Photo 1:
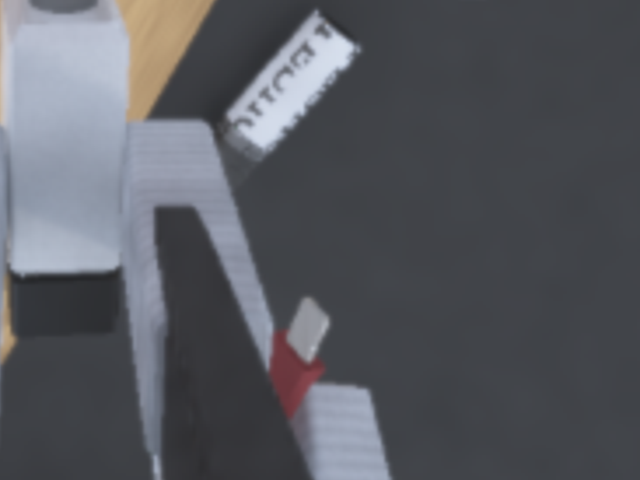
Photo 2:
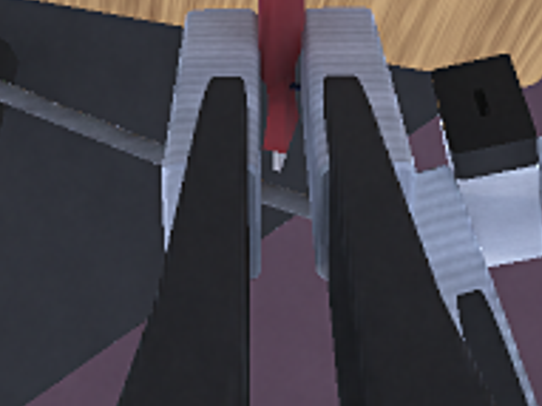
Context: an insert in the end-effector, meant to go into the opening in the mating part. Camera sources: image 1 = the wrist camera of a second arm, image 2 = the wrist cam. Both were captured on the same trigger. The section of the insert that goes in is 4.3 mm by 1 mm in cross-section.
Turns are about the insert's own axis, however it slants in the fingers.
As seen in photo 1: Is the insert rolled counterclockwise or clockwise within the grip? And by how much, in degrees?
Counterclockwise, 17.4°
